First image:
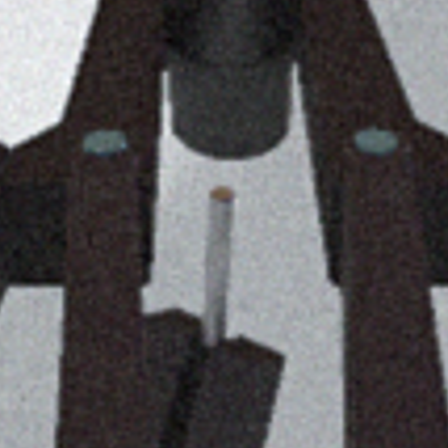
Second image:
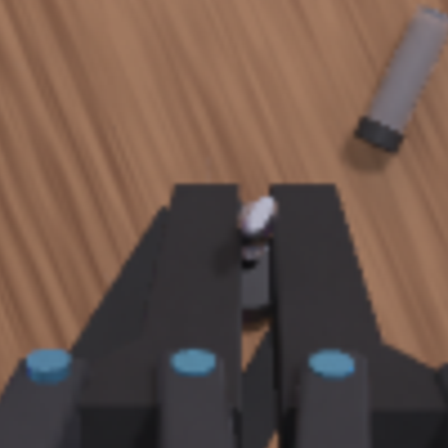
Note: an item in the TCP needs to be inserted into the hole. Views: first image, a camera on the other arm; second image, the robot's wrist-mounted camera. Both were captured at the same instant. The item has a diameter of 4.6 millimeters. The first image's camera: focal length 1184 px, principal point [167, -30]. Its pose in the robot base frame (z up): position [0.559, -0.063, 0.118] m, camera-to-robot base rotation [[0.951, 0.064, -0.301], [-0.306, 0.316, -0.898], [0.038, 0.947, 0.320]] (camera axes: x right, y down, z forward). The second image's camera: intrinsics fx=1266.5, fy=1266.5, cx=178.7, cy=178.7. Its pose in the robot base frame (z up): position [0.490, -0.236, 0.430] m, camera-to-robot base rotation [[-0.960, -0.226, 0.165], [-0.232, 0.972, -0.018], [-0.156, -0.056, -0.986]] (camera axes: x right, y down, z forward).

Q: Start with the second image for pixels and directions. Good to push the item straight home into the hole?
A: No. Swing the item's tail end 9 degrees toward the top of the picture, pivoting on its leading end. Move the item 0.7 mm left and 1.3 mm toward the top of the picture. Then slide it straight in.
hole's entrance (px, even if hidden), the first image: [230, 121]
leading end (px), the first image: [222, 192]
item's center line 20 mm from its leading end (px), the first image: [216, 288]
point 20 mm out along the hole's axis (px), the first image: [230, 213]
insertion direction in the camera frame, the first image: [-0.03, -0.84, -0.54]
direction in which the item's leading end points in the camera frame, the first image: [0.04, -0.91, -0.42]
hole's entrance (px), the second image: [243, 255]
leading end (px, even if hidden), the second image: [251, 245]
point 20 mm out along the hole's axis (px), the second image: [247, 231]
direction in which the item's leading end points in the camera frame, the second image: [0.04, 0.11, 0.99]
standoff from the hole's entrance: 14.5 mm
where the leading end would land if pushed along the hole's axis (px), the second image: [248, 262]
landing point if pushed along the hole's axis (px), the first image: [222, 124]
